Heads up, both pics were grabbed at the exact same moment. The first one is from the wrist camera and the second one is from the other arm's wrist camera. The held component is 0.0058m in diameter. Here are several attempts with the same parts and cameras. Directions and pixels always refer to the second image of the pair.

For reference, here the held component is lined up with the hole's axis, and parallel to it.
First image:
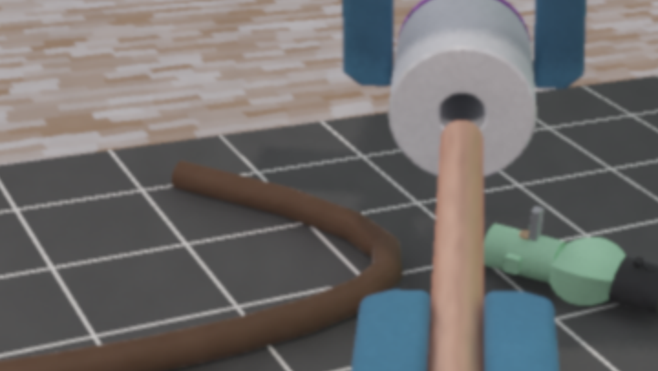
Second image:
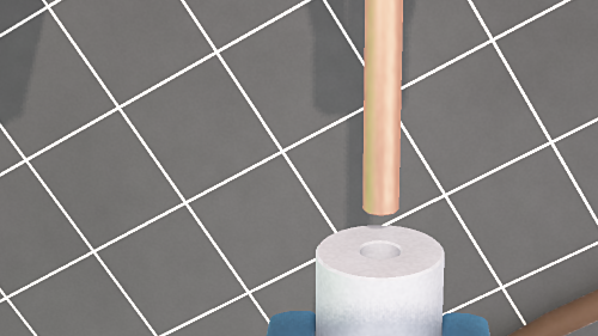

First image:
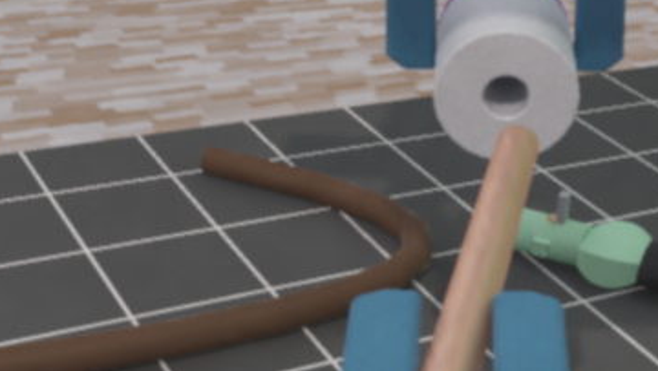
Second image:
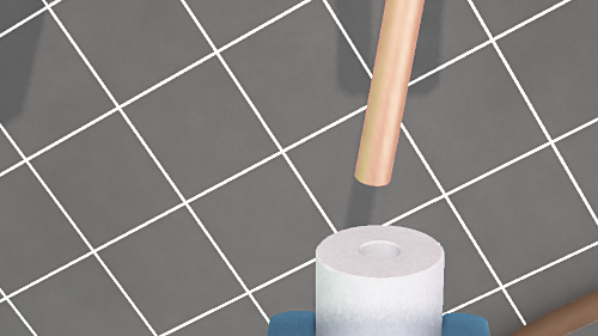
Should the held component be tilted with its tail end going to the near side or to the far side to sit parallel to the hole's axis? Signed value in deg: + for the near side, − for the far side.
-1.0
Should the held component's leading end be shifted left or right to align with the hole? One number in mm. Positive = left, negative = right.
-1.5

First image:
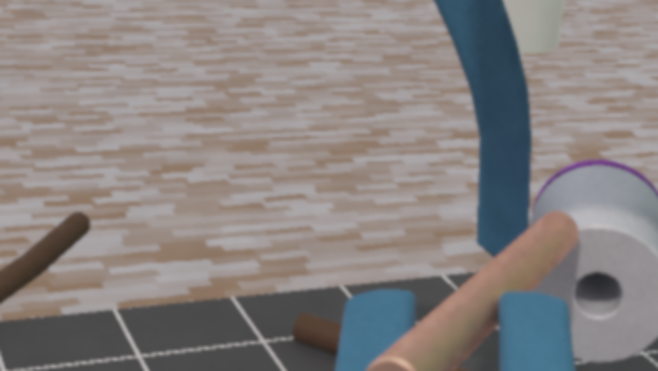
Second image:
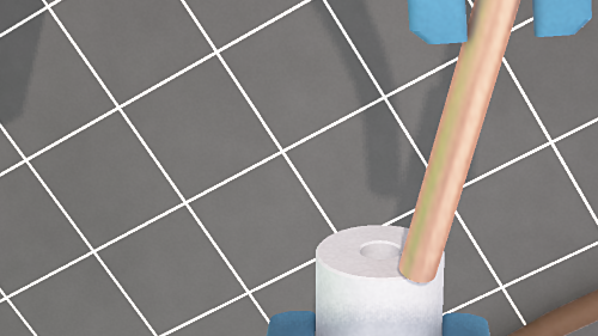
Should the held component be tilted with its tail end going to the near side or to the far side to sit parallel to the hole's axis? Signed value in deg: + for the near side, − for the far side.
-12.4
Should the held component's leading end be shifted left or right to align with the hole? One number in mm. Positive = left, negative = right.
5.9

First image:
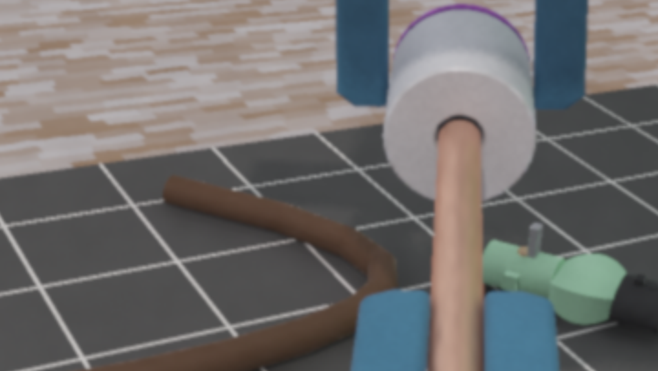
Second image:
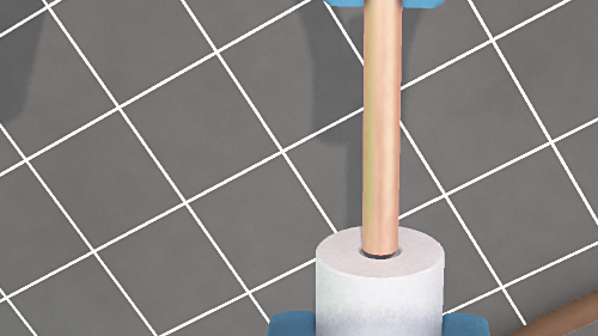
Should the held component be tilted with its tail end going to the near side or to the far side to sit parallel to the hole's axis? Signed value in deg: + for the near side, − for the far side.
0.0
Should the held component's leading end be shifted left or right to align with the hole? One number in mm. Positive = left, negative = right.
0.0
